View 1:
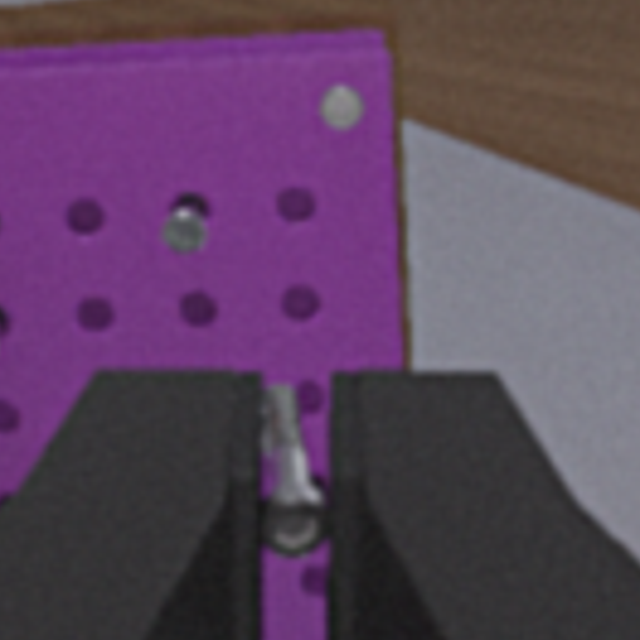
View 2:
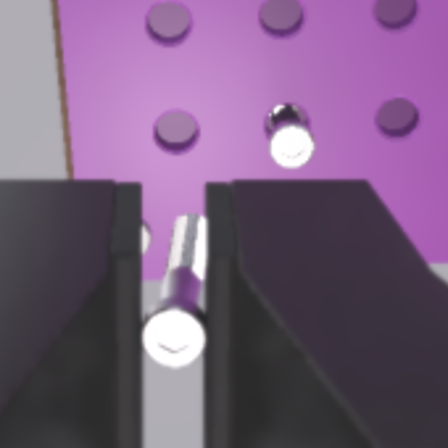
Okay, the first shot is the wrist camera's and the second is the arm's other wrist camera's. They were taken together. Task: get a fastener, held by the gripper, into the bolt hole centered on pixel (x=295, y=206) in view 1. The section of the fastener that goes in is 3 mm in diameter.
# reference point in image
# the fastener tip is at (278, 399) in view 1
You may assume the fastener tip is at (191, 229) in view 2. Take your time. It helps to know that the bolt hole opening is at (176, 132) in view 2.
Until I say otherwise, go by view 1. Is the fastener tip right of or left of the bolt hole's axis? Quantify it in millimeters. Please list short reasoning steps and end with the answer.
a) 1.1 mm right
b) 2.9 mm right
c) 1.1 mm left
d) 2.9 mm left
Tip at (278, 399), bolt hole at (295, 206)
Gap along the axis ≈ 40.8 mm
Pushed straight in, it lands at (284, 241)
Its miss has a component of 9.5 px left
Scale that way ≈ 8.91 px/mm
Offset = 9.5 / 8.91 = 1.1 mm
Answer: c

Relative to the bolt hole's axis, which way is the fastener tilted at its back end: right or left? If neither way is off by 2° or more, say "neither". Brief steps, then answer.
Tip at (278, 399)
20 mm back along its center line: (293, 523)
If it were straight, that would be at (273, 529)
The difference has a component of 20.2 px right
At about 14.83 px/mm, that's 20.2 / 14.83 = 1.4 mm
Its back end leans asin(1.4 / 20) = 4° that way, so its tip points left
Answer: right

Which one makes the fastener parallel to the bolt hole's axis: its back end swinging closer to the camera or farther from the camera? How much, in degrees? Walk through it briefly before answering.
Tip at (278, 399)
20 mm back along its center line: (293, 523)
If it were straight, that would be at (273, 529)
The difference has a component of 5.9 px closer to the camera
At about 13.4 px/mm, that's 5.9 / 13.4 = 0.4 mm
Its back end leans asin(0.4 / 20) = 1° that way, so its tip points farther from the camera
Answer: 1° farther

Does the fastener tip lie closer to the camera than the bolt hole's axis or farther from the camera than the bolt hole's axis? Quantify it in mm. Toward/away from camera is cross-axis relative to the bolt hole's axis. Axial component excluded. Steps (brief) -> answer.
View 1: tip at (278, 399), bolt hole at (295, 206)
View 2: tip at (191, 229), bolt hole at (176, 132)
Let g be the gap along the axis, d the offset away from view 1's camera, and s the offset to the right in view 1
s ≈ -1.1 mm
In view 1 it looks 16.0 mm out along the axis: 0.29 g + 0.96 d + 0.01 s = 16.0
In view 2 it looks 7.9 mm out along the axis: 0.29 g - 0.96 d - 0.03 s = 7.9
Solving: g = 41.2 mm, d = 4.2 mm
Answer: 4.2 mm farther

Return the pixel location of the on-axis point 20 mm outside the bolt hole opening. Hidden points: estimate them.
(294, 266)

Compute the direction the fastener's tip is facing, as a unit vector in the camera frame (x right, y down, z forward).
[-0.09, -0.18, 0.98]

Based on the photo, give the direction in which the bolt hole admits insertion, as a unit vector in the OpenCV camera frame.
[-0.02, -0.20, 0.98]

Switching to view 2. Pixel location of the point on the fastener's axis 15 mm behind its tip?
(179, 304)

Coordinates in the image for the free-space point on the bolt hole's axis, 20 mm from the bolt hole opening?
(176, 193)

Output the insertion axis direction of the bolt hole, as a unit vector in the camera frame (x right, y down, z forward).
[0.00, -0.36, 0.93]

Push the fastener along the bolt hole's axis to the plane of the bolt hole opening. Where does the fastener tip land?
(187, 94)

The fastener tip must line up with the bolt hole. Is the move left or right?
left

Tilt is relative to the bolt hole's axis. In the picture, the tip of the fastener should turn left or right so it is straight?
left

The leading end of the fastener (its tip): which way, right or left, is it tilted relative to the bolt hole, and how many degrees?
Right, 4°
